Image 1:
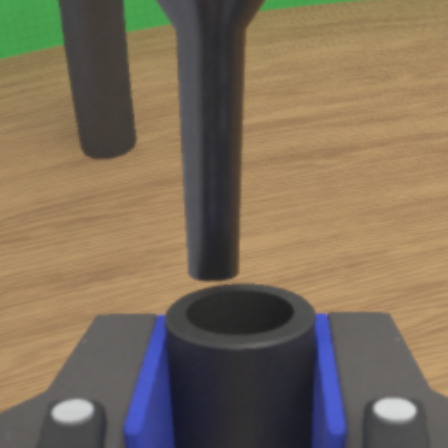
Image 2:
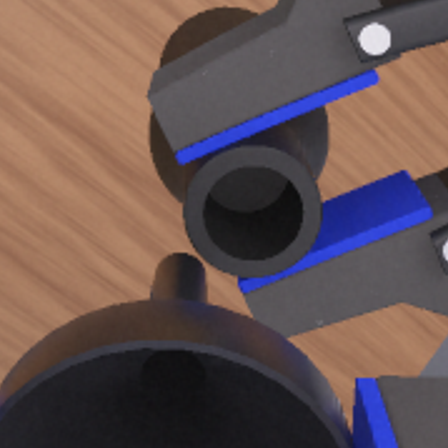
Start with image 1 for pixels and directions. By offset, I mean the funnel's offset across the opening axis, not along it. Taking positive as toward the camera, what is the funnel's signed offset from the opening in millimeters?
-14.3 mm

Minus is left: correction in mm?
3.7 mm

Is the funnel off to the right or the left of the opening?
It's off to the left.
